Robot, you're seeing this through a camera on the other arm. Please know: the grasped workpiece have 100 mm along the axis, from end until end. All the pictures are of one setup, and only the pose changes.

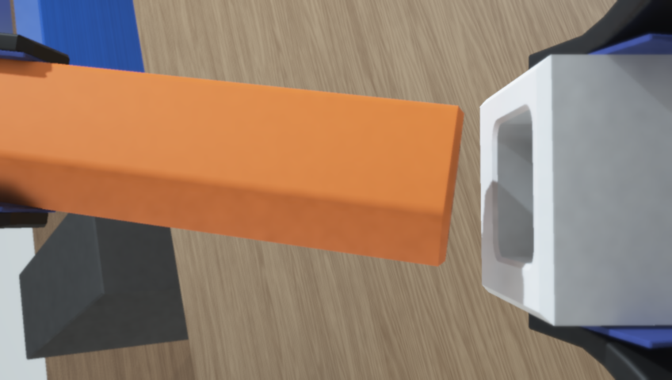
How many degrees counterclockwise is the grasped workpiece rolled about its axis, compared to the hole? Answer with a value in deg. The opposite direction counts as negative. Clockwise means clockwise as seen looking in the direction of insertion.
+25
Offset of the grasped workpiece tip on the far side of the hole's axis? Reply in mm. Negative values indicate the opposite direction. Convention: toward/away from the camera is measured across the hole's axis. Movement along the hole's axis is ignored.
+5.1
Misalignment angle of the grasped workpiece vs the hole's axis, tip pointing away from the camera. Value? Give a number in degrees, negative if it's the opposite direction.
-11
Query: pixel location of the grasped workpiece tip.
[454, 189]

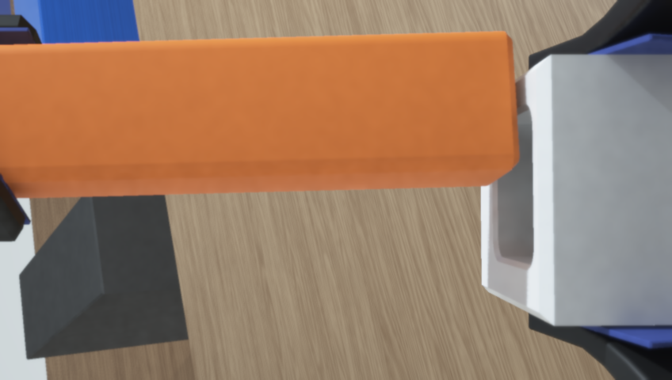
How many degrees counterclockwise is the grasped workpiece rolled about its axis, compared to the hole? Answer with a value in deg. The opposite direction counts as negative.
+6
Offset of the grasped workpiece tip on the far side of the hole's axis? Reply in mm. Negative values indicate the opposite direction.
+1.8
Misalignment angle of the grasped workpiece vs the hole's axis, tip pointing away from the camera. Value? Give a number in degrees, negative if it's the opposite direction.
-1
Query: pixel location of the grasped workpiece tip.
[501, 113]

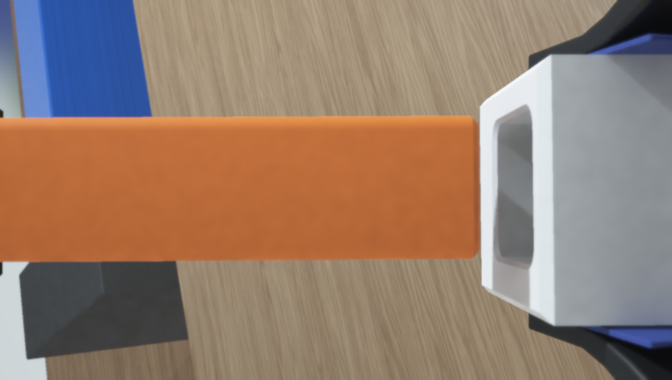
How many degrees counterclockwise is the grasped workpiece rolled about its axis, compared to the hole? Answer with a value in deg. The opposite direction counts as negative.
0
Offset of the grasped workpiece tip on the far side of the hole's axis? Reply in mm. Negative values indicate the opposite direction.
0.0
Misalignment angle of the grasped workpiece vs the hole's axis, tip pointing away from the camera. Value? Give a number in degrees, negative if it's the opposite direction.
0
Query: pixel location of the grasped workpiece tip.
[466, 189]

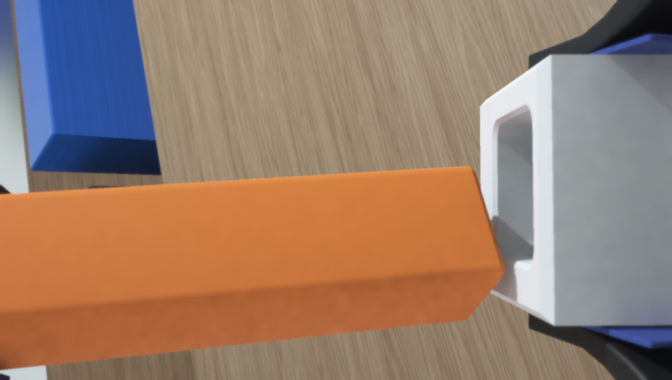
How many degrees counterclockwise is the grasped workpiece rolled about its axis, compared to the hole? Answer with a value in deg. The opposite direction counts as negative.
+29
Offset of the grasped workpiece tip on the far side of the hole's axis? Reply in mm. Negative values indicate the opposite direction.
+11.3
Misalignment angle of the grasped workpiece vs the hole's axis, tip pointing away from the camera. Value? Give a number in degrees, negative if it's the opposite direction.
+11
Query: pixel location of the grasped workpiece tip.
[472, 244]

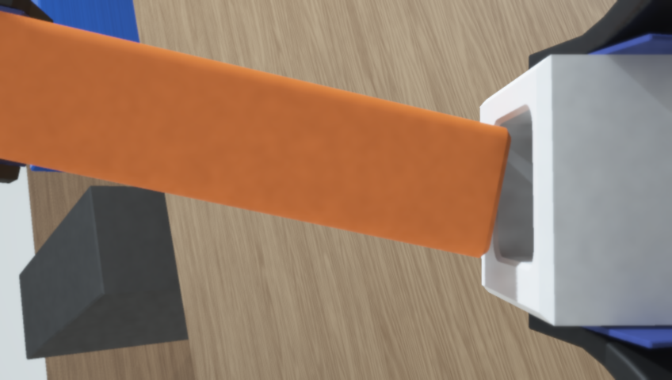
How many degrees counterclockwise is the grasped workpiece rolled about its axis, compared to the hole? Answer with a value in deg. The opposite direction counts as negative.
0
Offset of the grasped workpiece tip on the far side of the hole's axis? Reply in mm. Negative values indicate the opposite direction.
+8.5
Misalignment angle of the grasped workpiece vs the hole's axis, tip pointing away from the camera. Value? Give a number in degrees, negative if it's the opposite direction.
+6
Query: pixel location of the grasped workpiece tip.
[480, 194]
